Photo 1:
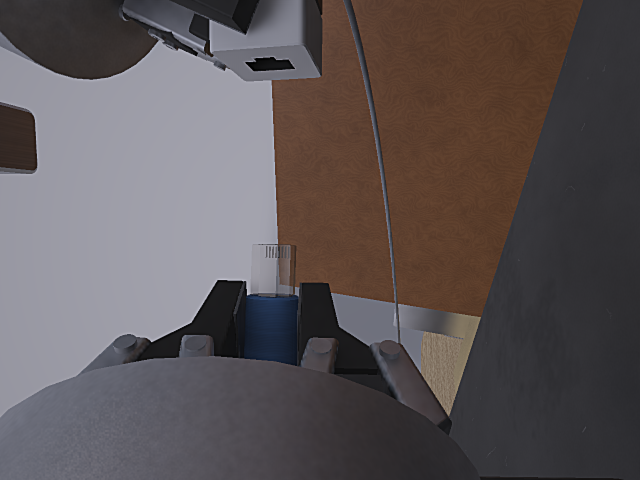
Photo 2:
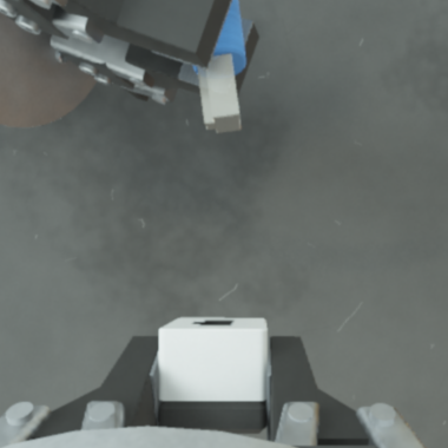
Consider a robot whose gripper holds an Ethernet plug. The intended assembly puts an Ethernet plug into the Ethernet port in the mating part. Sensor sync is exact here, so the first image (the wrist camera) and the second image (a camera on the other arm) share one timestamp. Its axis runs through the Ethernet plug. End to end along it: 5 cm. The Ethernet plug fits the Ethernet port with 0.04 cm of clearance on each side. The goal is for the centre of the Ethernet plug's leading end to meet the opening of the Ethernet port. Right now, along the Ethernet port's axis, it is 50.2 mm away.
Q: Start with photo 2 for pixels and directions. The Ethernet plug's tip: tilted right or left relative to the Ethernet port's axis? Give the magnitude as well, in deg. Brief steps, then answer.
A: Tip at (227, 124)
10 mm back along its center line: (222, 85)
If it were straight, that would be at (227, 85)
The difference has a component of 5.2 px left
At about 3.97 px/mm, that's 5.2 / 3.97 = 1.3 mm
Its rear end leans asin(1.3 / 10) = 7° that way, so its tip points right
=> right, 7°
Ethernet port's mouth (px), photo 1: (270, 65)
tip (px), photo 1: (274, 244)
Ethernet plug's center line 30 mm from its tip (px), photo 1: (271, 346)
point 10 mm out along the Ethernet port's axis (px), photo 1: (270, 102)
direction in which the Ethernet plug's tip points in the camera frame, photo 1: [0.03, -1.00, 0.04]
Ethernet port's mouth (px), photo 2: (217, 322)
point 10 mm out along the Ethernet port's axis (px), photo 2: (217, 283)
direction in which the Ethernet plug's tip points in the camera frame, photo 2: [0.13, 0.99, -0.01]
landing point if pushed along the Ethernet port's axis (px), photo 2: (226, 322)
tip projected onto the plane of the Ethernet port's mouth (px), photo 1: (273, 68)
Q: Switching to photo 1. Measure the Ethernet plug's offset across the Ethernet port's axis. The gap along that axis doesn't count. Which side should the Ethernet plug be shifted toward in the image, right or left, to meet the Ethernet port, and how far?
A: Left, 0.9 mm
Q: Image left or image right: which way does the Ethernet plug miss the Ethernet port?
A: Image right
